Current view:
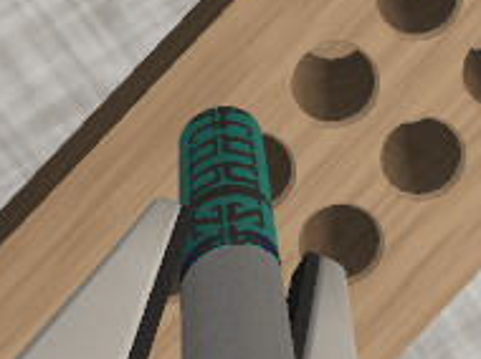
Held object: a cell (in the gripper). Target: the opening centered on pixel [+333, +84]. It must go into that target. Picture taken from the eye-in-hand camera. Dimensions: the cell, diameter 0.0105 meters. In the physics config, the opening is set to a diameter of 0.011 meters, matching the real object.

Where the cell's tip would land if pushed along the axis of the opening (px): (221, 136)
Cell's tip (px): (220, 140)
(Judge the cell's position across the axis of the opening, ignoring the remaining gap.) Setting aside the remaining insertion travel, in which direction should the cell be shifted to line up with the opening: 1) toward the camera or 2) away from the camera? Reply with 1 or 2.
1
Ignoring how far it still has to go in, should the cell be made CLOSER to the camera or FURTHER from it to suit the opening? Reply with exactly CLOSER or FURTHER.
CLOSER
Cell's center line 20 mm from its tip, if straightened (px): (201, 224)
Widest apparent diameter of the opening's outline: 84 px
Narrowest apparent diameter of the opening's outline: 78 px
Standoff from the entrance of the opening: 1.1 mm
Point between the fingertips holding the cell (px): (245, 241)
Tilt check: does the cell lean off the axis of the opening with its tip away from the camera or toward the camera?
Toward
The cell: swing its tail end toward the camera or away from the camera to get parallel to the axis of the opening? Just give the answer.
Toward
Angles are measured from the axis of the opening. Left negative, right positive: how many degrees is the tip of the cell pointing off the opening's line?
-9°
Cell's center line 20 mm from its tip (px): (228, 244)
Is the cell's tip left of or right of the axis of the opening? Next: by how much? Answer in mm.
13.7 mm left
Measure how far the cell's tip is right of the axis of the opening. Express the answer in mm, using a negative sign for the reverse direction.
-13.7
